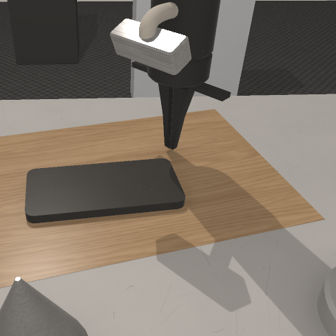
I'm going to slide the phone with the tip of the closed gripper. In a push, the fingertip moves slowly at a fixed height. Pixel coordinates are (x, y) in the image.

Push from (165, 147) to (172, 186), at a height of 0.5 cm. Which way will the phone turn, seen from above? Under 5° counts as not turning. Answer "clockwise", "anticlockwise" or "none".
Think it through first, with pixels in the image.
In the image, it goes mostly down.
The center of mass is at (103, 187).
The push's line passes right of the center of mass.
Pushing down, right of the center of mass, turns it clockwise.
Answer: clockwise
